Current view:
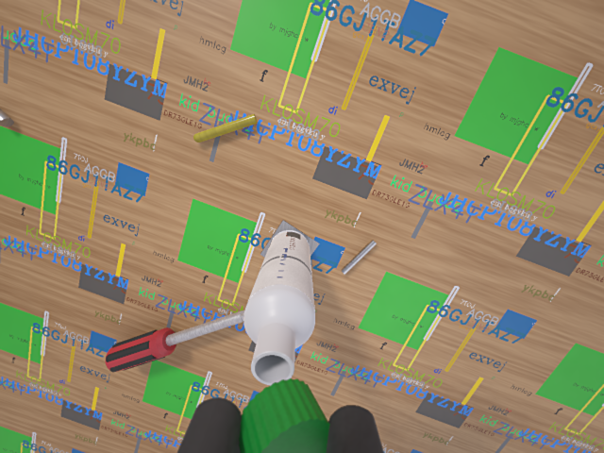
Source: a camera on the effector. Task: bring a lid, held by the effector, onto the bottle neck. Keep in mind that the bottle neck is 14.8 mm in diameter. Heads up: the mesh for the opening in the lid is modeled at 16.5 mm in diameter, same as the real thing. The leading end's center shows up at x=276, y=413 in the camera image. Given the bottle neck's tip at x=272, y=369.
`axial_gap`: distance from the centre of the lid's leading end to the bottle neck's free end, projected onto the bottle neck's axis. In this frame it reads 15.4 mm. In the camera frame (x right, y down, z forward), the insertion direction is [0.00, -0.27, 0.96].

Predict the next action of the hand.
Swing the lid's rear end 26 degrees left and 4 degrees away from the camera, pivoting on its leading end. Shift the lid 2.8 mm left and 2.2 mm away from the camera. Then slide it straight on.
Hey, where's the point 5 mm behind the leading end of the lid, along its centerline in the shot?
x=283, y=431
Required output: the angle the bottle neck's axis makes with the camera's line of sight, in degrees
48
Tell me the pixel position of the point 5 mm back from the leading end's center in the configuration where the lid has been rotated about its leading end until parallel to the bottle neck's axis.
x=274, y=434
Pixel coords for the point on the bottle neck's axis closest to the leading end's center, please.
x=265, y=418
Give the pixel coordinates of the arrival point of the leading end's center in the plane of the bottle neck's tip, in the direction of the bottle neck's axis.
x=281, y=365
